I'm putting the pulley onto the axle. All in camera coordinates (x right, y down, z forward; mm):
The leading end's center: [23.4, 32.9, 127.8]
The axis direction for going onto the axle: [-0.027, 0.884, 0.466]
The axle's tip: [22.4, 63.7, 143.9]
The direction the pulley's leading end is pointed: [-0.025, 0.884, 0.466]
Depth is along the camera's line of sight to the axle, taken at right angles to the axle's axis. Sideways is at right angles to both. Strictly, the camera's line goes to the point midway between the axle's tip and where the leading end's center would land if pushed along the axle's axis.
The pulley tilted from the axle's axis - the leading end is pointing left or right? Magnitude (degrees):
0 deg

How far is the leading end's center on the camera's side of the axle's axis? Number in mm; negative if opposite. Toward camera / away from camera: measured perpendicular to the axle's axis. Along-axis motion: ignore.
-0.2

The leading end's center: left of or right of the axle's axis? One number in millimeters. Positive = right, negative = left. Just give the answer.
0.0
